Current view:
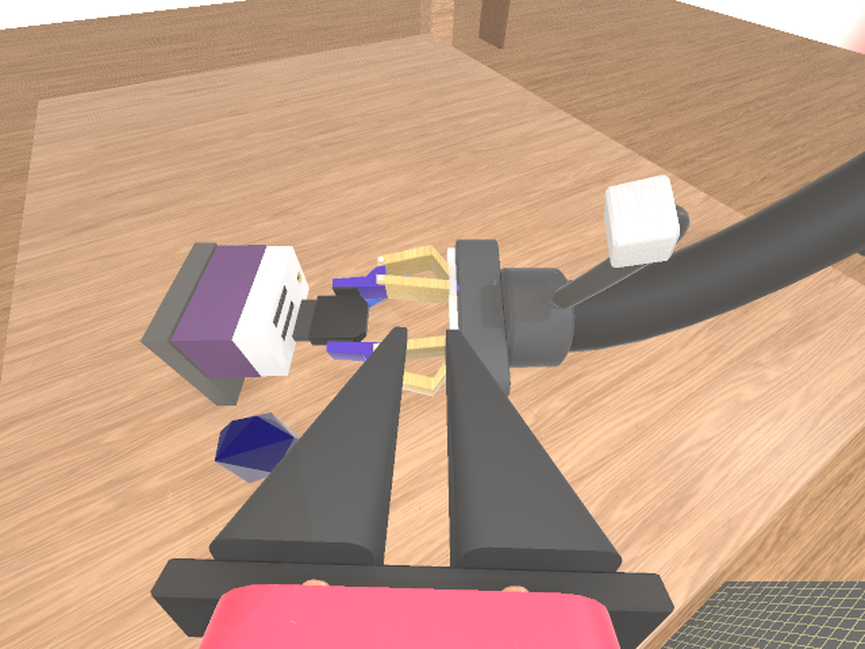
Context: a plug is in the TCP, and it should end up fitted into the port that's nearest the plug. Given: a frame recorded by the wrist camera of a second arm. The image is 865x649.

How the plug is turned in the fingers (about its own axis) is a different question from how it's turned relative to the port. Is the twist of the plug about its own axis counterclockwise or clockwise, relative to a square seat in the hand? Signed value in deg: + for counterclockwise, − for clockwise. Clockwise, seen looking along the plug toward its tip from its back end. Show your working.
Across its tip, its midline runs from (293, 339) to (302, 302)
Square in the fingers, that would run from (295, 341) to (300, 299)
So it's rolled about 16° clockwise
Answer: -16

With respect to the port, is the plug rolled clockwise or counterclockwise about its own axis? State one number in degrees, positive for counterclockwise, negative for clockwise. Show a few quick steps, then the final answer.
Across its tip, its midline runs from (293, 339) to (302, 302)
Matched to the port, that would run from (293, 339) to (302, 302)
So it's rolled about 0°
Answer: 0

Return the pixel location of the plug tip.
(298, 320)

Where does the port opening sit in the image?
(288, 320)

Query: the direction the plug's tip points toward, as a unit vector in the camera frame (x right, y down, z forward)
[-1.00, 0.01, -0.02]

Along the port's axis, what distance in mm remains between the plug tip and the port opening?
8.7 mm

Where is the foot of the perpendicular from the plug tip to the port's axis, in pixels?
(300, 319)

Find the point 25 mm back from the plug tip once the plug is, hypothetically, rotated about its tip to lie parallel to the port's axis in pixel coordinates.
(332, 319)

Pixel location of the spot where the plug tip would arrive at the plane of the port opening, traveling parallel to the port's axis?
(285, 320)
